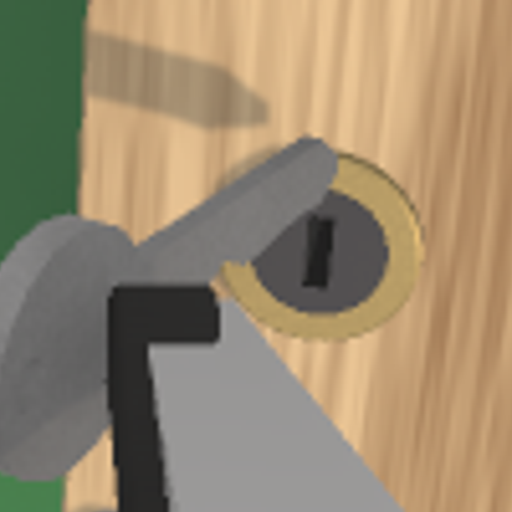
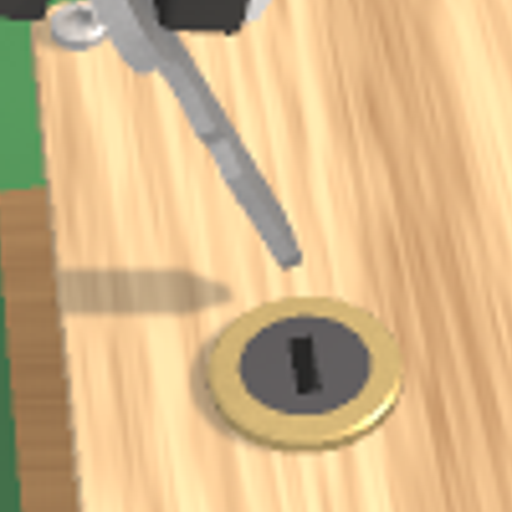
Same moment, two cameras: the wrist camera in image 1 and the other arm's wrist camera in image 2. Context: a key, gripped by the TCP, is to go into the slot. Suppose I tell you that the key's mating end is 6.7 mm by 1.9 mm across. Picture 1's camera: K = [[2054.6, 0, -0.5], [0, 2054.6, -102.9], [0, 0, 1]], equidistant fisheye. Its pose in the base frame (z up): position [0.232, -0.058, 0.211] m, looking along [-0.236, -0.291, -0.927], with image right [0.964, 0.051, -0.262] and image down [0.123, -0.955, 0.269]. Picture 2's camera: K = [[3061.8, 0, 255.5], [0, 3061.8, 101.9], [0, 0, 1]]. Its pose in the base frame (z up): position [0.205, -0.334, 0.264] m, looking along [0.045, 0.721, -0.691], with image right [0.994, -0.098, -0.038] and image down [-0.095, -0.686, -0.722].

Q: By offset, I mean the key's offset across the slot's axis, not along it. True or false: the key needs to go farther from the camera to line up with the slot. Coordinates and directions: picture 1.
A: True
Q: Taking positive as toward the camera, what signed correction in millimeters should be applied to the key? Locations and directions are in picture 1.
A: -10.4 mm
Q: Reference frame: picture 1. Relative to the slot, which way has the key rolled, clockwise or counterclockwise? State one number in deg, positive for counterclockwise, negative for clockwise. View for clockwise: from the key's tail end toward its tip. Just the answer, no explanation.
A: 2
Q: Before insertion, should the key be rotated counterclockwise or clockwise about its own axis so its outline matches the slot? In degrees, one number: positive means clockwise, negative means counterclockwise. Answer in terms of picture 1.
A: 2
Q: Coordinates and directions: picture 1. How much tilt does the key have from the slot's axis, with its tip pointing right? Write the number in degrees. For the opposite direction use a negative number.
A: 20
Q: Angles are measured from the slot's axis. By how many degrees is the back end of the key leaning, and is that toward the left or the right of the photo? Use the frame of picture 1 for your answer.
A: 20°, toward the left.
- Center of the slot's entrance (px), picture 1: [318, 252]
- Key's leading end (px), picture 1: [327, 162]
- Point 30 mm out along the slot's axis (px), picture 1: [270, 416]
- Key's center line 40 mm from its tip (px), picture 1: [74, 337]
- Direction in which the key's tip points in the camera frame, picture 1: [0.58, -0.21, 0.79]
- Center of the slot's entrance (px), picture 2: [305, 365]
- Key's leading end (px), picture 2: [292, 259]
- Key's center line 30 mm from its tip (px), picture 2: [170, 58]
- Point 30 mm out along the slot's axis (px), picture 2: [296, 142]
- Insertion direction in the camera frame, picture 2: [0.04, 0.72, 0.69]
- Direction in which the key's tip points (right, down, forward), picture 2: [0.38, 0.64, 0.66]
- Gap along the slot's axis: 3.7 mm
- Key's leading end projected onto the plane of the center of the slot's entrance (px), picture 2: [293, 285]
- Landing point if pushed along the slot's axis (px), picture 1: [332, 146]
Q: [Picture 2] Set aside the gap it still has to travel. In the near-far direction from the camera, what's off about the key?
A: It's too far from the camera.
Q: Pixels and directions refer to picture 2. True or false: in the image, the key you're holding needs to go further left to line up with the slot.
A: False
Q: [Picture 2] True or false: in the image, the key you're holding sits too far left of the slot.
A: True
